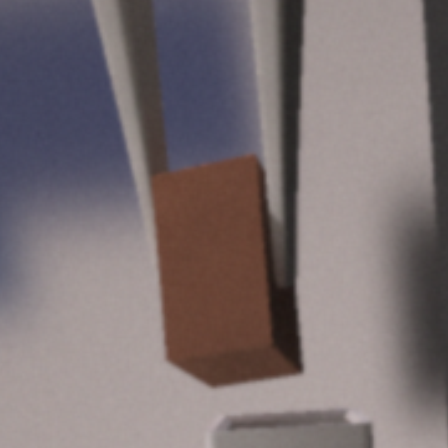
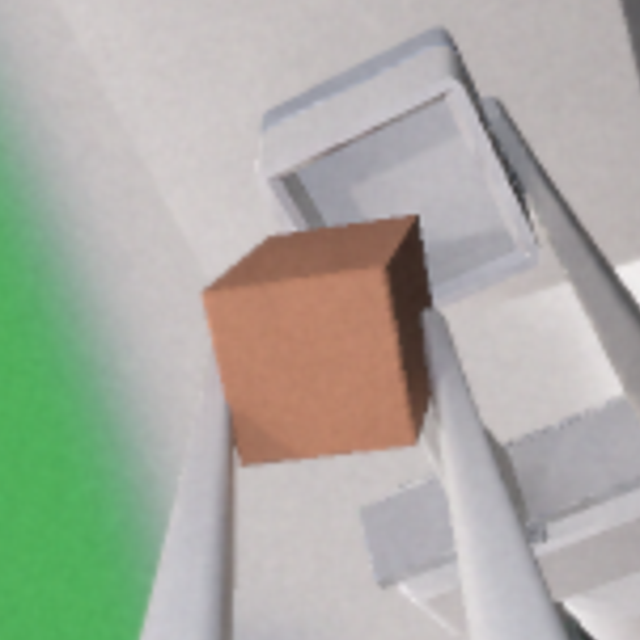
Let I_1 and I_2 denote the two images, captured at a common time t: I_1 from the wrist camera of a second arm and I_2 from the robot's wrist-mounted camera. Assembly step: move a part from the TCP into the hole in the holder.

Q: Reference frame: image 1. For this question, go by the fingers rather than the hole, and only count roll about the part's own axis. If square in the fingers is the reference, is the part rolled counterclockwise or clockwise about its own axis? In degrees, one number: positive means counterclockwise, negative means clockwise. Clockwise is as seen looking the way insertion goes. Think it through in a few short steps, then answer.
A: Across its tip, its midline runs from [192, 376] to [287, 361]
Square in the fingers, that would run from [194, 377] to [285, 359]
So it's rolled about 7° counterclockwise
Answer: 7

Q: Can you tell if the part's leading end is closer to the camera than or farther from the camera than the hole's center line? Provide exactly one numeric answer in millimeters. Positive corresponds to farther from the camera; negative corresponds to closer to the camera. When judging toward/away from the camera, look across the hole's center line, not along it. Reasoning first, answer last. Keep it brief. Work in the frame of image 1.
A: Image 1: tip at [239, 368], hole at [288, 418]
Image 2: tip at [357, 298], hole at [402, 219]
Let g be the gap along the axis, d the offset away from image 1's camera, and s the offset to the right in image 1
s ≈ -9.6 mm
In image 1 it looks 10.8 mm out along the axis: 0.99 g + 0.1 d = 10.8
In image 2 it looks 10.6 mm out along the axis: 0.44 g - 0.83 d - 0.34 s = 10.6
Solving: g = 11.2 mm, d = -2.9 mm
Answer: -2.9

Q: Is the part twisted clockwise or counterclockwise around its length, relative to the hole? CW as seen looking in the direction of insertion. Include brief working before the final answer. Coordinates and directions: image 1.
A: Across its tip, its midline runs from [192, 376] to [287, 361]
Matched to the hole, that would run from [188, 372] to [289, 365]
So it's rolled about 16° clockwise
Answer: Clockwise

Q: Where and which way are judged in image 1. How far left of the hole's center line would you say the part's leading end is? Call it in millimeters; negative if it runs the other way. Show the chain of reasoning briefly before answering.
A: Tip at [239, 368], hole at [288, 418]
Gap along the axis ≈ 11.2 mm
Pushed straight in, it lands at [243, 423]
Its miss has a component of 44.9 px left
Scale that way ≈ 4.67 px/mm
Offset = 44.9 / 4.67 = 9.6 mm
Answer: 9.6

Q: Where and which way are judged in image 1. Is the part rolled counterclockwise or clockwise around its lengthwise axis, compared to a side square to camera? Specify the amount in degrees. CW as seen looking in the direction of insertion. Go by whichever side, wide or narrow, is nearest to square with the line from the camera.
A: 20° clockwise

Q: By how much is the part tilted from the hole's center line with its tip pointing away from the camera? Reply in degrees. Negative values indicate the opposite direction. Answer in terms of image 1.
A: -19
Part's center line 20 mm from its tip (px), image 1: [230, 275]
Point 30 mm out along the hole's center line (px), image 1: [277, 272]
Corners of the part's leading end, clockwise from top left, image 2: [272, 237], [416, 216], [439, 358], [301, 376]
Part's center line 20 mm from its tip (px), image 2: [334, 333]
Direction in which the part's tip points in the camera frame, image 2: [0.09, -0.37, 0.92]
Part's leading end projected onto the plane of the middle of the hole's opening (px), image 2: [355, 262]

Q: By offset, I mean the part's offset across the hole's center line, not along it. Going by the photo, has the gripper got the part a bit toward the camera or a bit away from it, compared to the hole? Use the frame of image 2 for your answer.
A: A bit away from the camera, 6.7 mm.

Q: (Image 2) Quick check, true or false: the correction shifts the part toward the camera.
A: True
